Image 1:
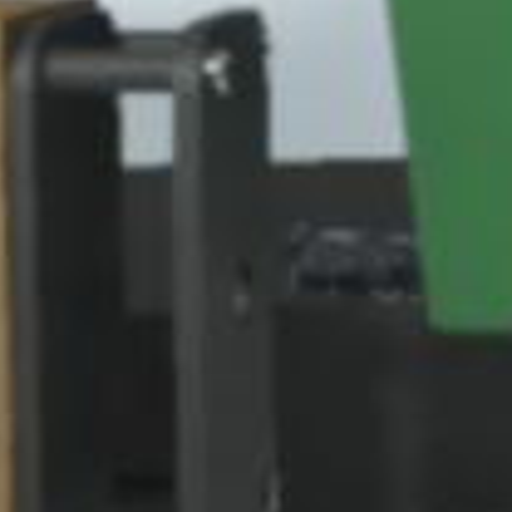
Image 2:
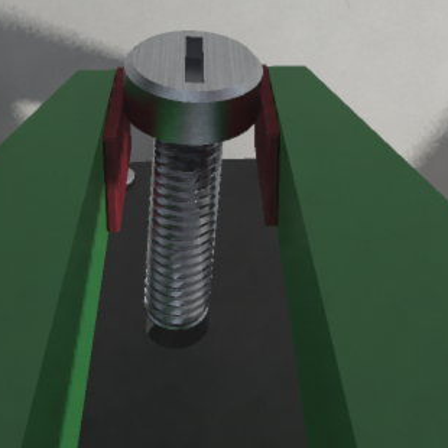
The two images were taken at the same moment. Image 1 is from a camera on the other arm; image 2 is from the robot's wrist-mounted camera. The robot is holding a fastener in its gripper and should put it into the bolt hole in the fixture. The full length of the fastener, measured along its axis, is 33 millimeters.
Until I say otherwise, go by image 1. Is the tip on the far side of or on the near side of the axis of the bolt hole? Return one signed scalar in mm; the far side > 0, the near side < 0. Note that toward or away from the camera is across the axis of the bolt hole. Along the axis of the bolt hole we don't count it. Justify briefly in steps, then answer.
Image 1: tip at [295, 261], bolt hole at [244, 293]
Image 2: tip at [176, 305], bolt hole at [177, 320]
Let g be the gap along the axis, d the offset away from image 1's camera, and s the offset downward in image 1
s ≈ -3.9 mm
In image 1 it looks 6.1 mm out along the axis: 0.97 g + 0.22 d = 6.1
In image 2 it looks -0.1 mm across the axis (right is positive): -0.97 d + 0.23 s = -0.1
Solving: g = 6.5 mm, d = -0.8 mm
=> -0.8

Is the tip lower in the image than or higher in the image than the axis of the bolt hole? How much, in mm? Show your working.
Tip at [295, 261], bolt hole at [244, 293]
Gap along the axis ≈ 6.4 mm
Pushed straight in, it lands at [243, 260]
Its miss has a component of 33.1 px toward the top of the picture
Scale that way ≈ 8.38 px/mm
Offset = 33.1 / 8.38 = 3.9 mm
=> 3.9 mm higher

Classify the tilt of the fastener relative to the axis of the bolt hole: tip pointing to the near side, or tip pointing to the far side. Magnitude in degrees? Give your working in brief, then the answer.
If it were straight, the fastener would be seen about 78° from end-on
It's seen about 74° from end-on
Its back end leans 78 - 74 = 4° to the near side, so its tip points to the far side
=> 4 degrees to the far side
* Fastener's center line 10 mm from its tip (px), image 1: [376, 264]
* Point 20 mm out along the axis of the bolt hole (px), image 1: [408, 297]
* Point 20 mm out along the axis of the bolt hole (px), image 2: [175, 187]
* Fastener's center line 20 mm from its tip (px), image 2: [186, 162]
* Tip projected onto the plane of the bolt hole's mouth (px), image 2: [177, 348]

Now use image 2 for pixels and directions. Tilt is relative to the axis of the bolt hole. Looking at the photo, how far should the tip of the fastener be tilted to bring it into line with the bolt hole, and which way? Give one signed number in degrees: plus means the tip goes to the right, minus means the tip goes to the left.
4°

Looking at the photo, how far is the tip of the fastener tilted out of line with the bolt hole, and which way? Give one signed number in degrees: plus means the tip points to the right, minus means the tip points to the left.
-4°

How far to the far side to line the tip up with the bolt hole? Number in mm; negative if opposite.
4.0

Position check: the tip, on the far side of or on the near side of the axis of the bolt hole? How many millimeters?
4.0 mm to the near side
